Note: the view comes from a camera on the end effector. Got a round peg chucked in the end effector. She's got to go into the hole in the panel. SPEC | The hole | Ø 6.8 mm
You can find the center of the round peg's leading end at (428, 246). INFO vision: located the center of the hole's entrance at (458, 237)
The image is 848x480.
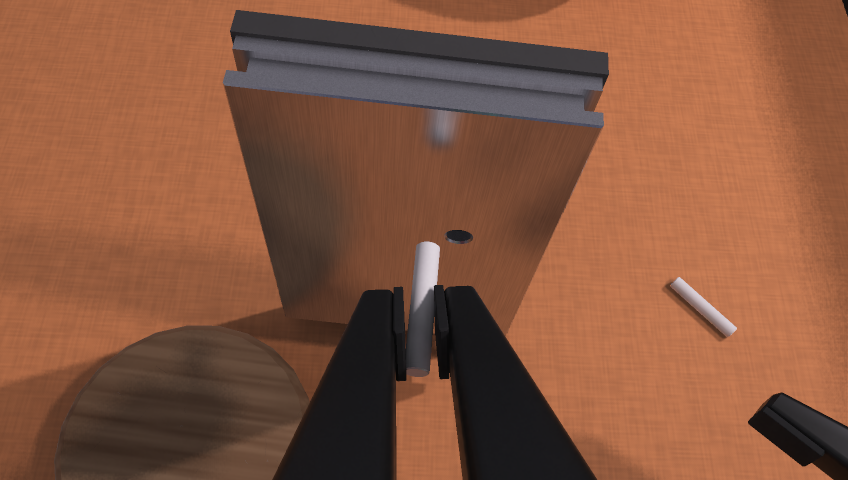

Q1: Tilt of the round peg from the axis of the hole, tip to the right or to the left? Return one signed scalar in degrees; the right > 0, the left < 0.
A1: 0
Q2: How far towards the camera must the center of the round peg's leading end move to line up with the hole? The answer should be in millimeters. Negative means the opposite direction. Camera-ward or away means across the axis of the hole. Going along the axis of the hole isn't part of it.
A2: -21.6
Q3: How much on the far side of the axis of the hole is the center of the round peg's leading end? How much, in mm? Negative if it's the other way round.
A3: -21.6
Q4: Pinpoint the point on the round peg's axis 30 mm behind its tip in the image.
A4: (416, 368)
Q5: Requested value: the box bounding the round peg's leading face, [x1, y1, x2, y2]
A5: [416, 240, 439, 252]
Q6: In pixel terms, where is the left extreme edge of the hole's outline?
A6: (446, 235)
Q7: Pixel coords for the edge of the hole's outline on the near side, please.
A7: (459, 230)
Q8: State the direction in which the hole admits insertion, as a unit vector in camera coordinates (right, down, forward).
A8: [0.09, -0.88, 0.47]
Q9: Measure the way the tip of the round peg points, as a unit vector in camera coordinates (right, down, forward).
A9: [0.08, -0.87, 0.49]
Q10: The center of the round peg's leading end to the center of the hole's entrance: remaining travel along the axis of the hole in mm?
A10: 15.1 mm
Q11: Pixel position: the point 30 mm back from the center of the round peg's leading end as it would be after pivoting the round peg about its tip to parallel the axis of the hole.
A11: (416, 369)
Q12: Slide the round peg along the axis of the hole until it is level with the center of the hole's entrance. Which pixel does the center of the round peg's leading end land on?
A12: (433, 192)
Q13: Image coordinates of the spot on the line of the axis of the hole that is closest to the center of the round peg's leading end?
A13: (454, 287)
